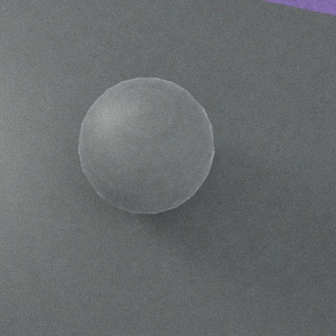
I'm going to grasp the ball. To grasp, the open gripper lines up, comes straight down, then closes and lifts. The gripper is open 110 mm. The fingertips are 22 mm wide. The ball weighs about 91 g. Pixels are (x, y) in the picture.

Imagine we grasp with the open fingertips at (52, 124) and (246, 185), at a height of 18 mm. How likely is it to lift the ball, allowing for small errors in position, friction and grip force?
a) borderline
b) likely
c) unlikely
b
